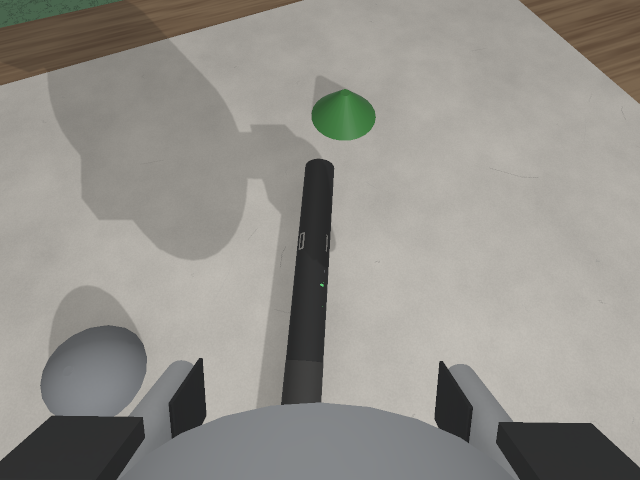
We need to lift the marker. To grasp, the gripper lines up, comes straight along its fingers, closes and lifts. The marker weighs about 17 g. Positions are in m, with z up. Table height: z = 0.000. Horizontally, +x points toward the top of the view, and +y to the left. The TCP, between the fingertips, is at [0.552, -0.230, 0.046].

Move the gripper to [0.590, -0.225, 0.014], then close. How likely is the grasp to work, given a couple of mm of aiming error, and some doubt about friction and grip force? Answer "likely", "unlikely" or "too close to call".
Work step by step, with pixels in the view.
Open fingertips: [231, 291] and [388, 293]
Their height above the table: 0.014 m
Way in: clear.
The fingers overlap it by 0.010 m from their tips.
Width at the pads: 0.015 m
Once gripped, the pads press on it about 5° from head-on.
Weight: about 17 g
Center of mass: [309, 293]
The pads can hold that.
Answer: likely
